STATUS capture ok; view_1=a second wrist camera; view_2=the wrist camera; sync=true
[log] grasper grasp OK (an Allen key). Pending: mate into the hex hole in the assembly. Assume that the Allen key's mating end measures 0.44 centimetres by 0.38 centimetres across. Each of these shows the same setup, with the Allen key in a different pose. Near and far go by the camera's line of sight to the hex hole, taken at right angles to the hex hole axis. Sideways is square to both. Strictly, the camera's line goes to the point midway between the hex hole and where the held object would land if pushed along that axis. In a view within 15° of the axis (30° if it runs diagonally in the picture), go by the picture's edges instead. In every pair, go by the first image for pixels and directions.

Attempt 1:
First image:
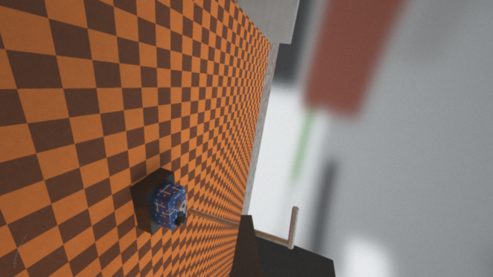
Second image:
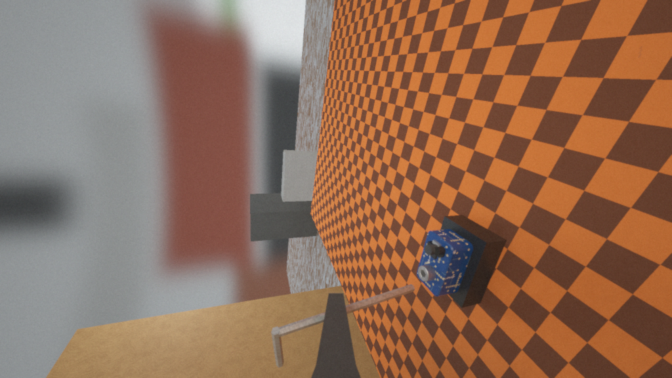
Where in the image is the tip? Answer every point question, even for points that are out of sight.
[190, 210]

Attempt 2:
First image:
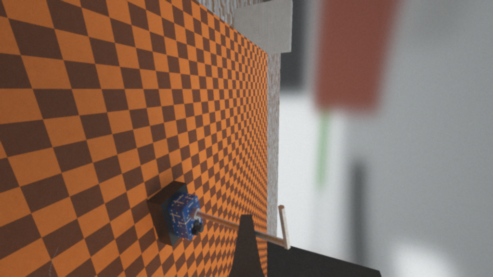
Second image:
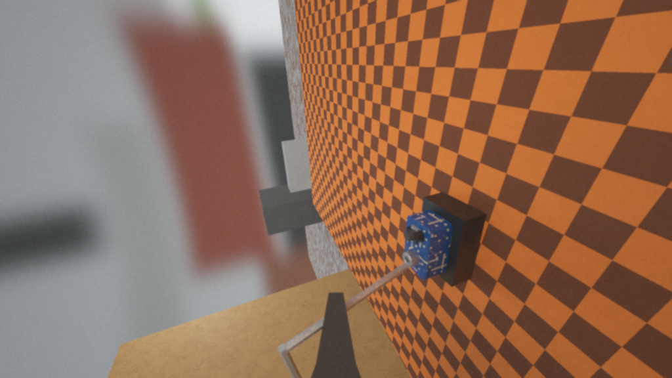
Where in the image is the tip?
[197, 213]

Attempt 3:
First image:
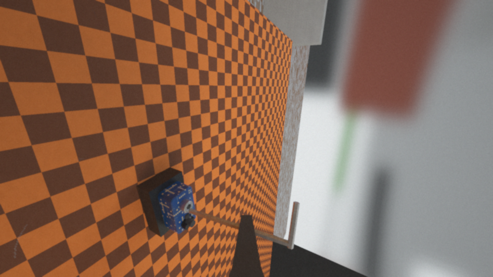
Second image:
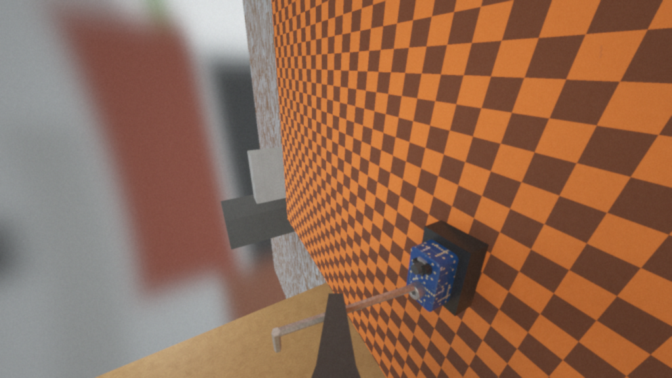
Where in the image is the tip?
[190, 210]

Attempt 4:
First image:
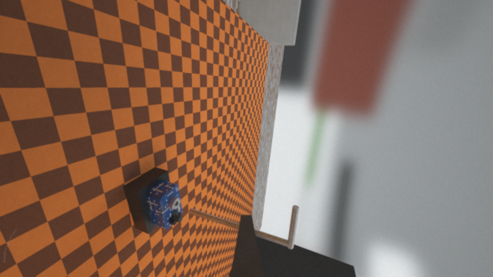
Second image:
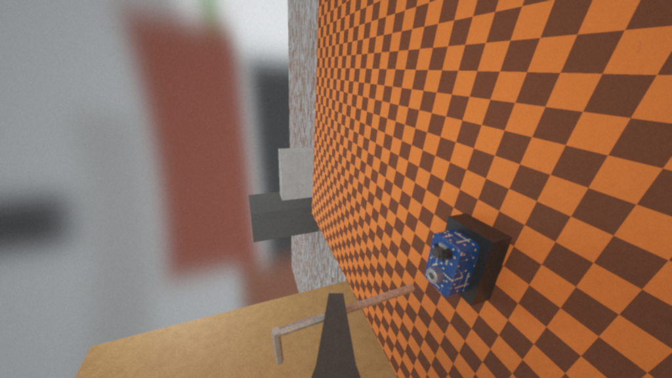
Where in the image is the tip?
[190, 210]

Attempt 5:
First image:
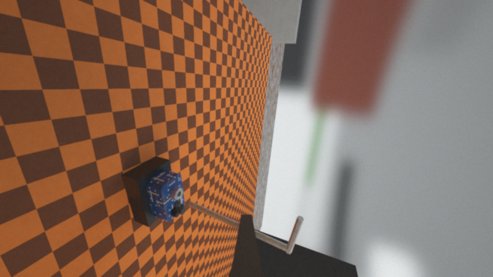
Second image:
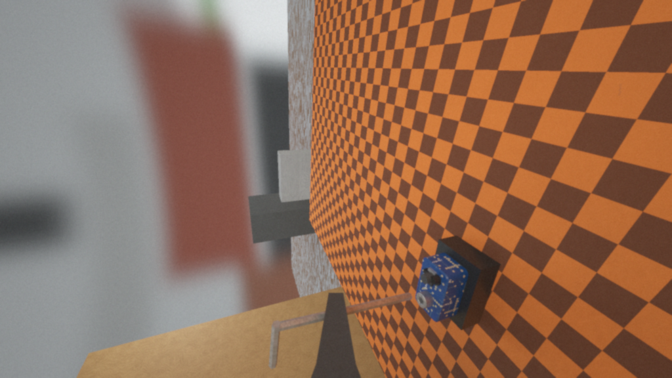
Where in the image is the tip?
[189, 203]
